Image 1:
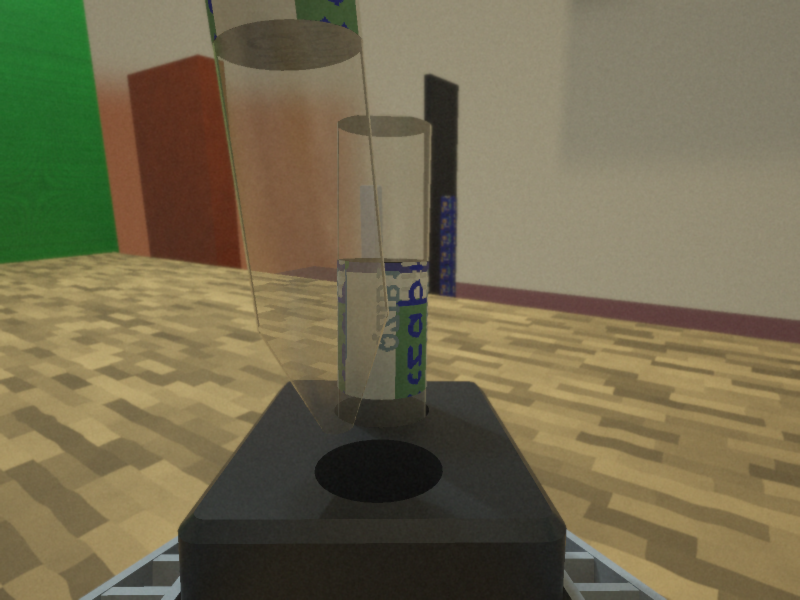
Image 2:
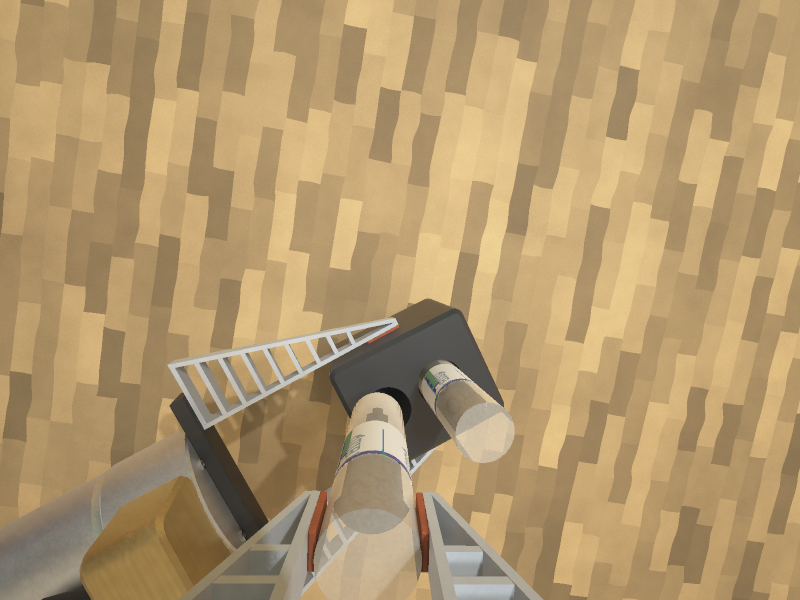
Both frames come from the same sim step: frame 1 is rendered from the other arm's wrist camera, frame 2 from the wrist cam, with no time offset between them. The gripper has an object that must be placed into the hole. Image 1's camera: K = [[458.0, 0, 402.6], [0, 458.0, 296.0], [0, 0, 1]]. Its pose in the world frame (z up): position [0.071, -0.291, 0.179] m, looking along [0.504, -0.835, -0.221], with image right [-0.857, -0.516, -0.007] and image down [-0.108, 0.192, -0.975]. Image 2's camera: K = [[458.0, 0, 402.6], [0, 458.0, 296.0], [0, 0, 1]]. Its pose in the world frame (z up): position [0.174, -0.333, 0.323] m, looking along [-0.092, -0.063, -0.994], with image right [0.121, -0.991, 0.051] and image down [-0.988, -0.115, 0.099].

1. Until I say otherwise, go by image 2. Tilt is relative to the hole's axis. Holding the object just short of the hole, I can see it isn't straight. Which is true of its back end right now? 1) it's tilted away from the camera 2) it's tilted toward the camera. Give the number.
2
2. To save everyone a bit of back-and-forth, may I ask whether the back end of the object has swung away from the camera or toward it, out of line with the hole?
Toward
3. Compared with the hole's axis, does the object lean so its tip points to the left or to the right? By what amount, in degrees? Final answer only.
5.0 degrees right
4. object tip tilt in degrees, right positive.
5.0
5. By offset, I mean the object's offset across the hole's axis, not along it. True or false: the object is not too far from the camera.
True
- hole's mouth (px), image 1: [379, 466]
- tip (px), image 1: [338, 426]
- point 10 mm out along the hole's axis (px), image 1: [379, 405]
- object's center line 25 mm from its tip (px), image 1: [317, 261]
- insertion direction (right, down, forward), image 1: [-0.01, 0.99, 0.12]
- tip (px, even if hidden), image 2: [377, 406]
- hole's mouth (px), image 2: [387, 410]
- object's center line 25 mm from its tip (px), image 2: [376, 424]
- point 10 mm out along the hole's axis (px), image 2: [390, 418]
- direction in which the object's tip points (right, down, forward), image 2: [-0.04, -0.02, 1.00]
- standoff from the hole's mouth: 7.6 mm
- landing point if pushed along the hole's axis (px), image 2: [376, 400]
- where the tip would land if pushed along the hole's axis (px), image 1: [338, 474]
